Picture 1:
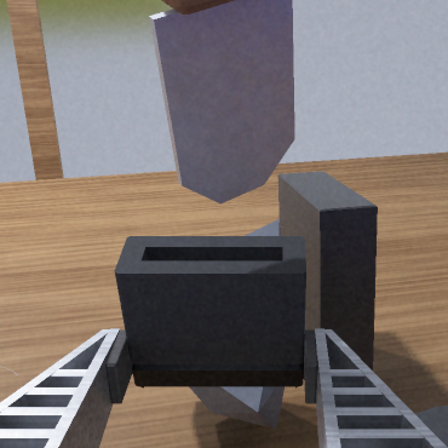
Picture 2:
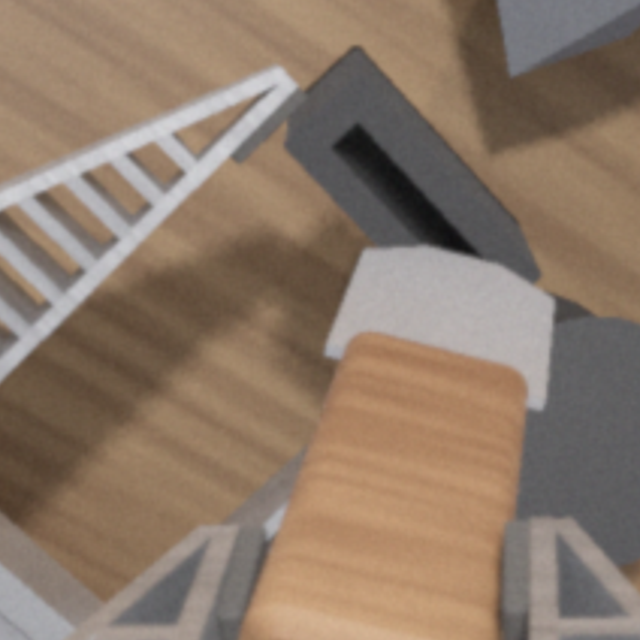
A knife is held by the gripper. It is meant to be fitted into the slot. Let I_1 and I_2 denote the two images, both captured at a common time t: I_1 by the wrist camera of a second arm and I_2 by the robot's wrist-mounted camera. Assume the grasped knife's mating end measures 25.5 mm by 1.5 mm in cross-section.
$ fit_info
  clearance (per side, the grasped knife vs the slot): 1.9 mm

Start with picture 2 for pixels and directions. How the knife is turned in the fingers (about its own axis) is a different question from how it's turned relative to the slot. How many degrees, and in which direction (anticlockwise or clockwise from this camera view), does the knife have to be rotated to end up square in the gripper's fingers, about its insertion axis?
16°, anticlockwise
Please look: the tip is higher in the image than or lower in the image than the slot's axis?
lower
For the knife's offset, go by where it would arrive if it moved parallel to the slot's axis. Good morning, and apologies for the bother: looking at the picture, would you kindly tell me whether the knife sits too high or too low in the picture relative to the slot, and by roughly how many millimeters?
Too low, by 3 mm
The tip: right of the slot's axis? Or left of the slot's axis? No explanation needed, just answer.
right
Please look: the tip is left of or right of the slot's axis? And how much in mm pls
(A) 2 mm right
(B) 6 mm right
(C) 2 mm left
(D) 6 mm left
B
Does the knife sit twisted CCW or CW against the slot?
It sits twisted 35° CCW.
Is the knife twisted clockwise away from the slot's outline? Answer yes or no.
No
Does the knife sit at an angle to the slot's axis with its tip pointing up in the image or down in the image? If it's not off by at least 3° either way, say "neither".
up
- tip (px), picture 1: x=241, y=193
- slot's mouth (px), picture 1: x=213, y=253
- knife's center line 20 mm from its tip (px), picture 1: x=233, y=103
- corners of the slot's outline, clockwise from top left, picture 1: x=145, y=247, x=282, y=247, x=283, y=260, x=141, y=260
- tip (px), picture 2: x=463, y=258
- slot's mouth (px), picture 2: x=415, y=211
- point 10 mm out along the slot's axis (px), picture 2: x=419, y=228
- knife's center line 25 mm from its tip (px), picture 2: x=446, y=330
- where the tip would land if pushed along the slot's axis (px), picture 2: x=456, y=235
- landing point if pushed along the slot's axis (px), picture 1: x=243, y=248
